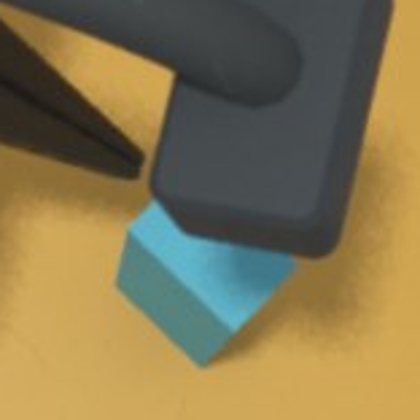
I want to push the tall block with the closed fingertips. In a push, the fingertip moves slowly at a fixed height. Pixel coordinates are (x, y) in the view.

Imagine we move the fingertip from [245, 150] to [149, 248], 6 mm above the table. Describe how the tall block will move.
It slides, and turns counterclockwise by about 25° (seen from above).
